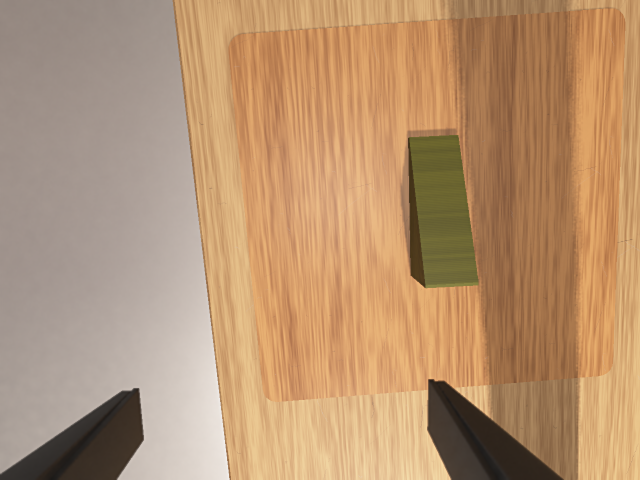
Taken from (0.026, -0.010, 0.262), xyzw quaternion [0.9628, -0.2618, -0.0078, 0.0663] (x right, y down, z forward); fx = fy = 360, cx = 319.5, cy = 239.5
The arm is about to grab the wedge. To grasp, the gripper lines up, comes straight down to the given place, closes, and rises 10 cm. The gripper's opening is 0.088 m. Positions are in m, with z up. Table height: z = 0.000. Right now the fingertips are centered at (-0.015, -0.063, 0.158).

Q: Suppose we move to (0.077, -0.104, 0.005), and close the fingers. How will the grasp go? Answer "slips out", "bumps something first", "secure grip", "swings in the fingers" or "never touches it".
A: secure grip

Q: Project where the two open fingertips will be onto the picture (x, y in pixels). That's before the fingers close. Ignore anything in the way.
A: (377, 269) and (497, 266)

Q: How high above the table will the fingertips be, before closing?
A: 0.005 m
